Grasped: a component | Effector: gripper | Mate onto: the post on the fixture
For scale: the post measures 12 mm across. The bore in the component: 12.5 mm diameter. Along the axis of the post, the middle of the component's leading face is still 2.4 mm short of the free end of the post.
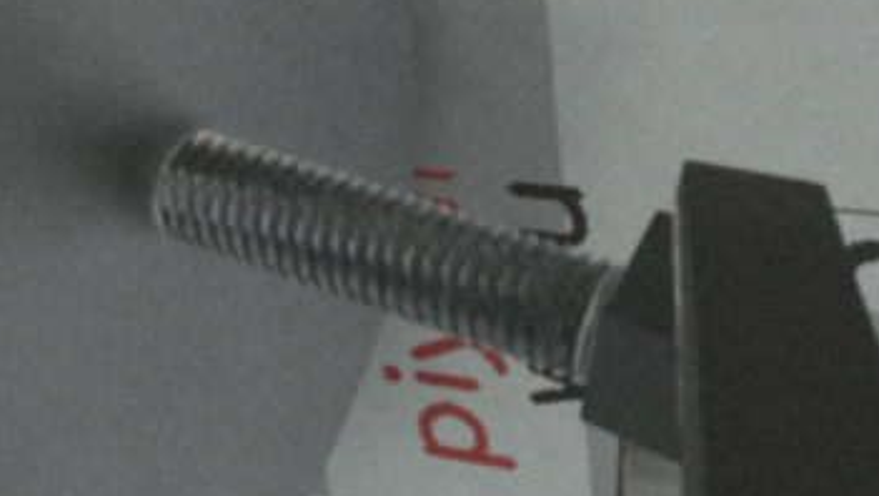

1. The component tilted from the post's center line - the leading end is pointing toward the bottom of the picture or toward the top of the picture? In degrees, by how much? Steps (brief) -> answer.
Leading end at (632, 312)
10 mm back along its center line: (734, 354)
If it were straight, that would be at (736, 347)
The difference has a component of 7.2 px toward the bottom of the picture
At about 11.53 px/mm, that's 7.2 / 11.53 = 0.6 mm
Its tail end leans asin(0.6 / 10) = 3° that way, so its leading end points toward the top of the picture
=> 3° up
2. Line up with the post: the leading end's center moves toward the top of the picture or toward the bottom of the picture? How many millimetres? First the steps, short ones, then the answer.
Leading end at (632, 312), post at (607, 325)
Gap along the axis ≈ 2.4 mm
Pushed straight on, it lands at (607, 303)
Its miss has a component of 20.4 px toward the top of the picture
Scale that way ≈ 11.09 px/mm
Offset = 20.4 / 11.09 = 1.8 mm
=> 1.8 mm down
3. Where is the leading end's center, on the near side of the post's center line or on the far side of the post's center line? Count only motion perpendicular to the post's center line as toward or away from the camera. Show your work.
Leading end at (632, 312), post at (607, 325)
Gap along the axis ≈ 2.4 mm
Pushed straight on, it lands at (607, 303)
Its miss has a component of 6.6 px to the near side
Scale that way ≈ 2.65 px/mm
Offset = 6.6 / 2.65 = 2.5 mm
=> Near side
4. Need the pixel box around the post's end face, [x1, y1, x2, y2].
[582, 265, 631, 385]
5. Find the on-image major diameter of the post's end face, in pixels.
126
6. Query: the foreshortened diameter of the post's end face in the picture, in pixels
30
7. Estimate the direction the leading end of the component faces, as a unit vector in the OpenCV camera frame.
[-0.91, -0.32, 0.28]
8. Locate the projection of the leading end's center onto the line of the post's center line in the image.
(631, 333)
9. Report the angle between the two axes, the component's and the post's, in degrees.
4
